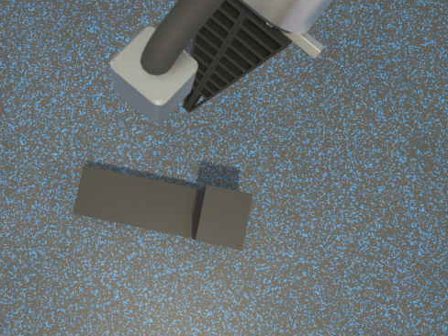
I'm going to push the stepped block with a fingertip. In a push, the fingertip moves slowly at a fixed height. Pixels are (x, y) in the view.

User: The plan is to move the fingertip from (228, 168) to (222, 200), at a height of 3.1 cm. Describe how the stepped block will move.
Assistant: It slides, and turns clockwise by about 10° (seen from above).
